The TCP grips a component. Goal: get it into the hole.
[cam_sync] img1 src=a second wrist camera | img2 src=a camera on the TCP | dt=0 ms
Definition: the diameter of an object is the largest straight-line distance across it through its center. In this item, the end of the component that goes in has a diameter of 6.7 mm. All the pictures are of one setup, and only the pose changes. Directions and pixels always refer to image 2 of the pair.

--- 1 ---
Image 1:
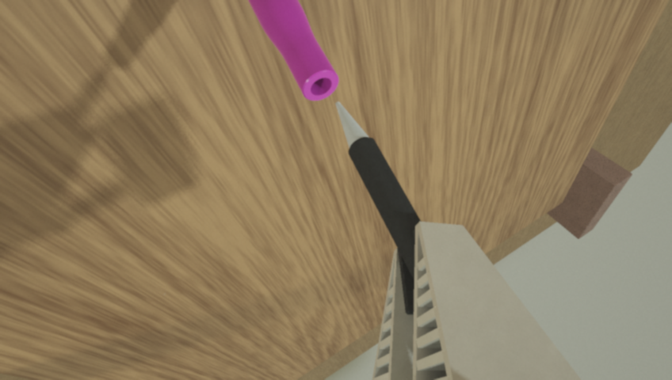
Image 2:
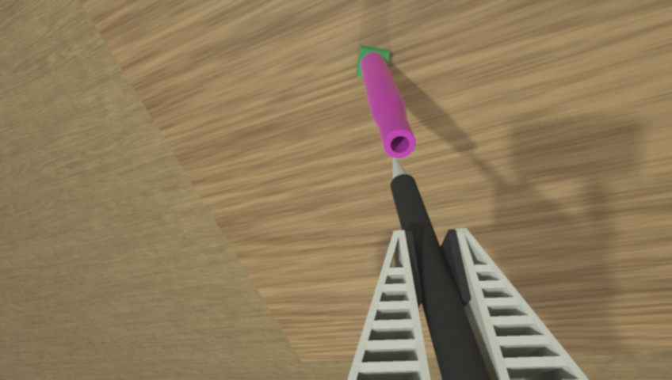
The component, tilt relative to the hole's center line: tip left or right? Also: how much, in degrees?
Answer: Left, 1°
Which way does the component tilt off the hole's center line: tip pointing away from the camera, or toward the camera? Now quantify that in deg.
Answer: Toward, 1°

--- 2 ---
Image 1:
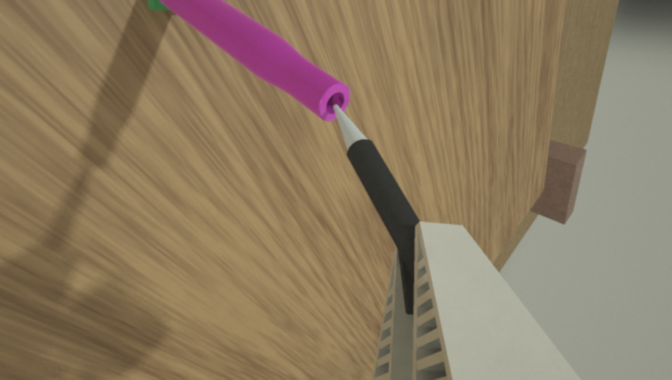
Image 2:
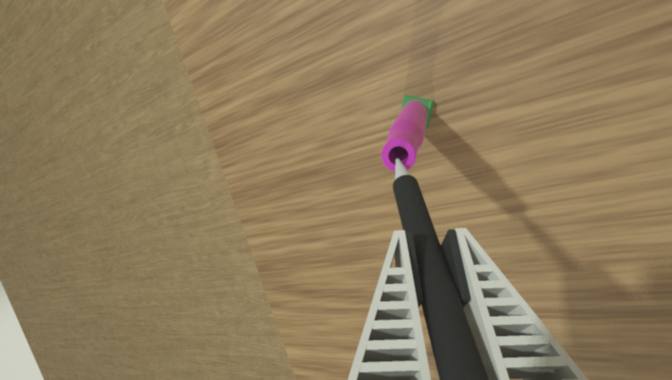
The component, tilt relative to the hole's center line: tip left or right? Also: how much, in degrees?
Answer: Left, 18°
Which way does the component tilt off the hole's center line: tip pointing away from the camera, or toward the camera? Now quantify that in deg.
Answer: Toward, 10°
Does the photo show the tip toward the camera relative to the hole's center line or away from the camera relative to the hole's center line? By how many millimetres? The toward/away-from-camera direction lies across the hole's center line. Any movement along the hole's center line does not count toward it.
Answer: Away, 1.2 mm

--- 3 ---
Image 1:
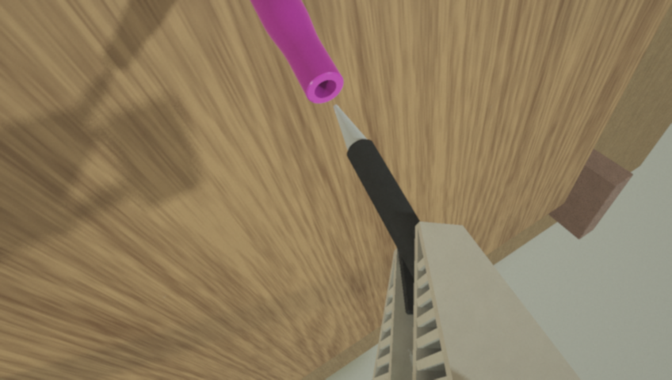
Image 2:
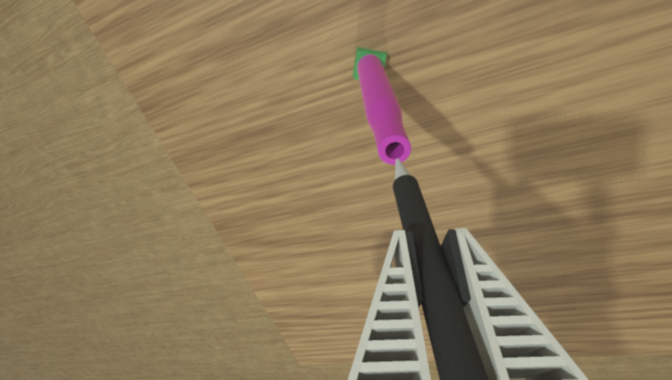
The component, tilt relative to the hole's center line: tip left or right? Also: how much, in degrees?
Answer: 0°
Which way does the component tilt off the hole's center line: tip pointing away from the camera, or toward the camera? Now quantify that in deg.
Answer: 0°
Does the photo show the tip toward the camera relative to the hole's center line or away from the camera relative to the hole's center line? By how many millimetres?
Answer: 0.0 mm

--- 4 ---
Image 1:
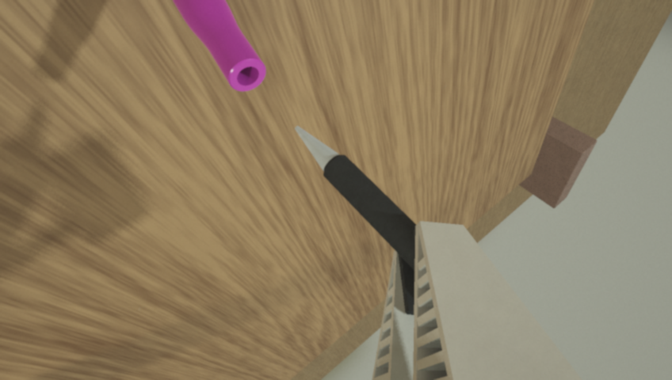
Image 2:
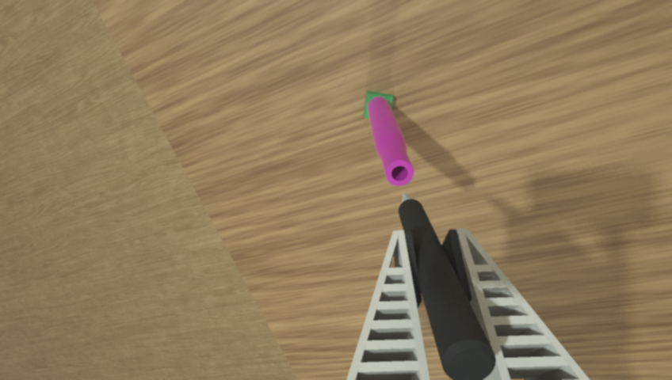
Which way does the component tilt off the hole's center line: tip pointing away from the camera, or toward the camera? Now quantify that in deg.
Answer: Away, 10°
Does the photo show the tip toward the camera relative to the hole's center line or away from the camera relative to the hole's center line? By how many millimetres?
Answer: Toward, 3.7 mm

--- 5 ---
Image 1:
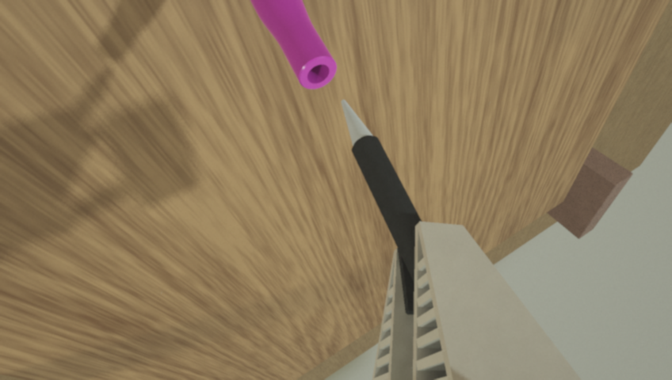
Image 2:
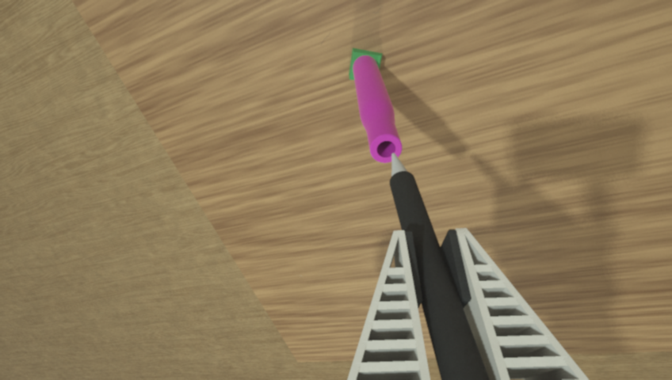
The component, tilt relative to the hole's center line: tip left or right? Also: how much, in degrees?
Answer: Left, 1°
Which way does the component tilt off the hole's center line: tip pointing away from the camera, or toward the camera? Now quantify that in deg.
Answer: Toward, 3°
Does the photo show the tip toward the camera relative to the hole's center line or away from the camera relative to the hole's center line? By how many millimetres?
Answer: Toward, 3.2 mm
